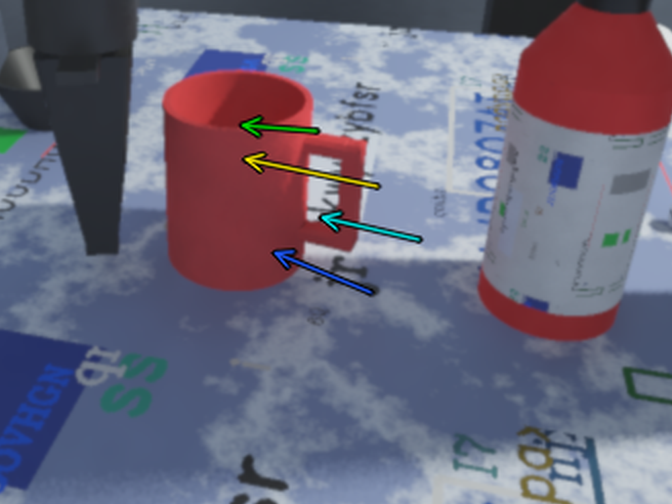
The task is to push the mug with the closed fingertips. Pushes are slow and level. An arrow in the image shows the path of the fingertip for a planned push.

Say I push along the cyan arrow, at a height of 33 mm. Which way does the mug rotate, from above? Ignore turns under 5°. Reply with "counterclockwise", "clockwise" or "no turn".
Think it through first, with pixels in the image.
The push goes from (419, 239) to (322, 217).
In the image, it goes mostly left.
The center of mass is at (247, 190). Projected to the push's height, it's at (247, 199).
The push's line passes through the center of mass.
Pushing left, through the center of mass, slides it with almost no turn.
Answer: no turn
